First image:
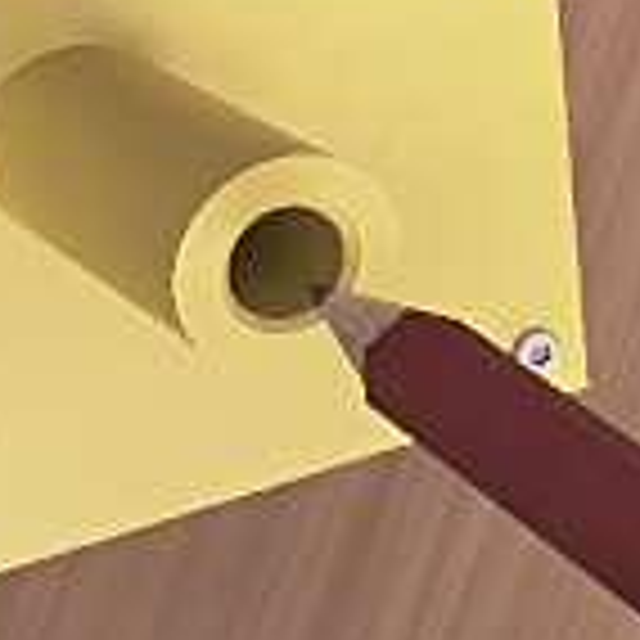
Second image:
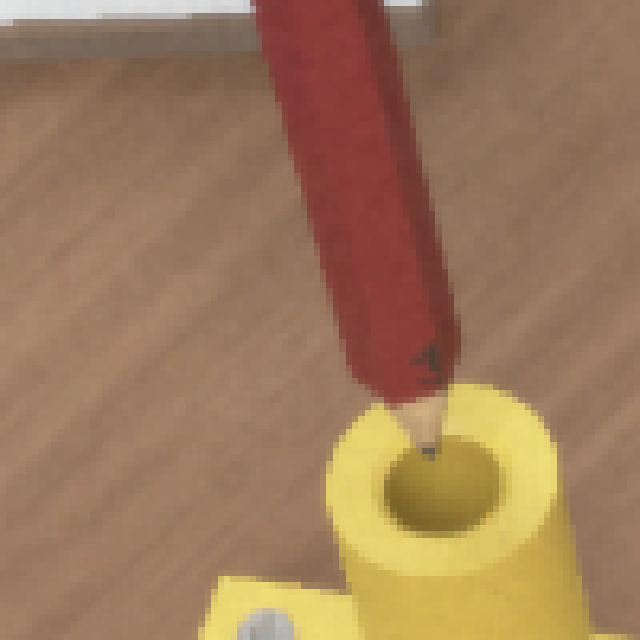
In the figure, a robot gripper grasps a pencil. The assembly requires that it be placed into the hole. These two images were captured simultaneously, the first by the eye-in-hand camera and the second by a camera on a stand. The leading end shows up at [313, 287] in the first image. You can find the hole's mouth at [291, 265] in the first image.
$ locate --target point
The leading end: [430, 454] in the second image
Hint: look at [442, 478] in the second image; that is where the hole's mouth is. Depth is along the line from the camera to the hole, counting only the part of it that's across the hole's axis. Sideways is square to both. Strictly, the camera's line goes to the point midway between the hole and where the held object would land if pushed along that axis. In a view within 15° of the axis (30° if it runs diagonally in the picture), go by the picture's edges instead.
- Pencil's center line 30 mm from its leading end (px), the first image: [532, 448]
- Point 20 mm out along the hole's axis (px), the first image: [412, 337]
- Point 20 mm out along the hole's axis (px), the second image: [404, 314]
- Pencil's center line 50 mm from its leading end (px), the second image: [340, 89]
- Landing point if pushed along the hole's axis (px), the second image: [438, 486]
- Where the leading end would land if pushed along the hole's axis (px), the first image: [290, 274]
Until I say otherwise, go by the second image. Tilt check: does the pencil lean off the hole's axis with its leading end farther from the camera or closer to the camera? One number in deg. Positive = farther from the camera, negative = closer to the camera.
7
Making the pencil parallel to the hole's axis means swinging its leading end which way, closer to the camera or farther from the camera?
Closer
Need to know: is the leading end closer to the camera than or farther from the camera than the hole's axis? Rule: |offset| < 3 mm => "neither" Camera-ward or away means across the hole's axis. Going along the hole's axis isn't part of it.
neither
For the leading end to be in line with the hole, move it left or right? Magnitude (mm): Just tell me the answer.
Right, 0.4 mm
